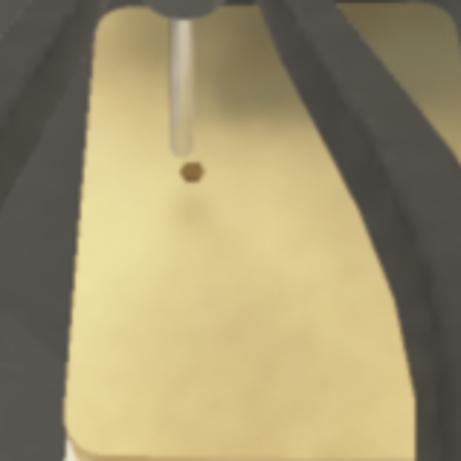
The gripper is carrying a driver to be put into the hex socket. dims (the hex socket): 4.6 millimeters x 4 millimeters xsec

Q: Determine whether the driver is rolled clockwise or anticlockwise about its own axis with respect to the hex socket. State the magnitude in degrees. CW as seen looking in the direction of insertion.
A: Can't tell exactly from this view: somewhere between 12° clockwise and 25° anticlockwise. I'd look again from closer, or from another side.

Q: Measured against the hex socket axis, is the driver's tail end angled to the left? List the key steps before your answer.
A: Tip at (181, 150)
30 mm back along its center line: (182, 26)
If it were straight, that would be at (172, 25)
The difference has a component of 10.0 px to the right
At about 7.02 px/mm, that's 10.0 / 7.02 = 1.4 mm
Its tail end leans asin(1.4 / 30) = 3° that way, so its tip points to the left
=> No

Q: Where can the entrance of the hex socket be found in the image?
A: (192, 171)

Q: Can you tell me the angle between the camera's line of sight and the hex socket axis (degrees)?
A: 34°

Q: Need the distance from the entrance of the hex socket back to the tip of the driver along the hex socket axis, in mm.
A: 8.1 mm

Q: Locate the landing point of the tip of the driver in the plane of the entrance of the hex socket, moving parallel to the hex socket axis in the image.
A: (183, 179)
